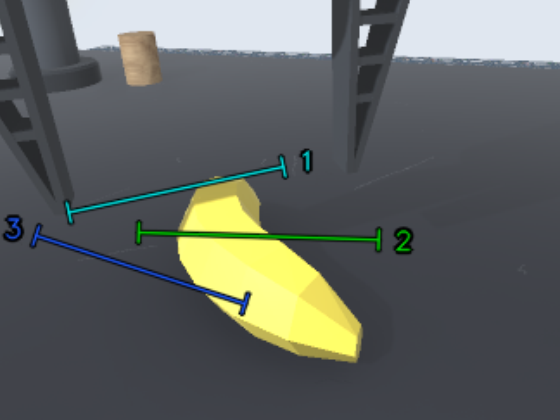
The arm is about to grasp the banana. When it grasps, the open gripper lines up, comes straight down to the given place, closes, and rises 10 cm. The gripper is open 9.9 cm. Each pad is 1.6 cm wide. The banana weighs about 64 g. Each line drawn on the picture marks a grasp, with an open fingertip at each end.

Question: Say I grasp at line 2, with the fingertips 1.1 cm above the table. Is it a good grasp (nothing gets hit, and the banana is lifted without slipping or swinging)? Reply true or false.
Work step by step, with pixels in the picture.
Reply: Open fingertips: (138, 232) and (378, 239)
Way in: clear.
The fingers overlap it by 1.8 cm from their tips.
Width at the pads: 3.4 cm
Once gripped, the pads press on it about 5° from head-on.
Weight: about 64 g
Center of mass: (240, 248), 1.7 cm horizontally from the middle of where it's gripped
The pads can hold that.
Answer: true
